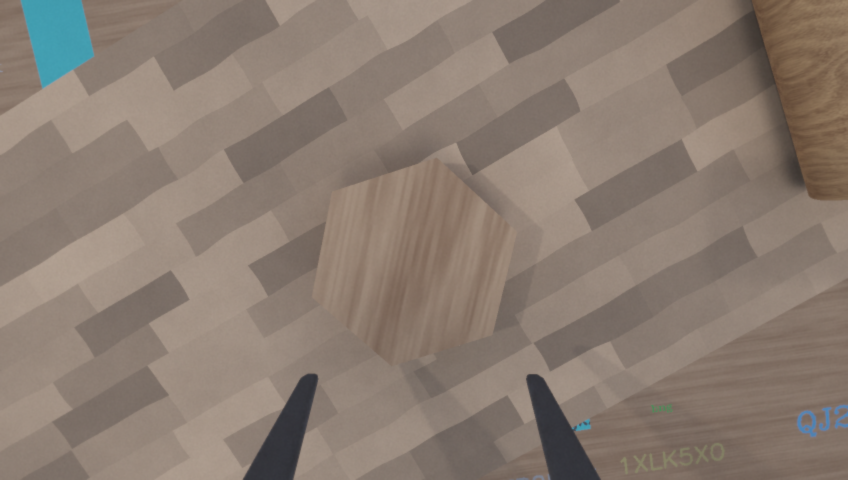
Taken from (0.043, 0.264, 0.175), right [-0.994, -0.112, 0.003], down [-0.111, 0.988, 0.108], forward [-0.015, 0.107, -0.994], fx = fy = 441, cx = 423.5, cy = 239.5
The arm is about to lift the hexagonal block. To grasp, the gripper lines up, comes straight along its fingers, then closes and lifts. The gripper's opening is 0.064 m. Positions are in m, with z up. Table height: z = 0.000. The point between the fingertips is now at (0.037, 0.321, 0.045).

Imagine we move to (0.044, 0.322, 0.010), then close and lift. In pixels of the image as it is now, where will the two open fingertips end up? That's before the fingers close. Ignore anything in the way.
(321, 342) and (487, 342)

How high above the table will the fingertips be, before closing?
0.010 m

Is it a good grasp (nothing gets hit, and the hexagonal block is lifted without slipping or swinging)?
No.

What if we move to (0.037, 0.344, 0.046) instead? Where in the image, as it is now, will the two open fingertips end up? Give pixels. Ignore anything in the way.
(310, 451) and (517, 452)
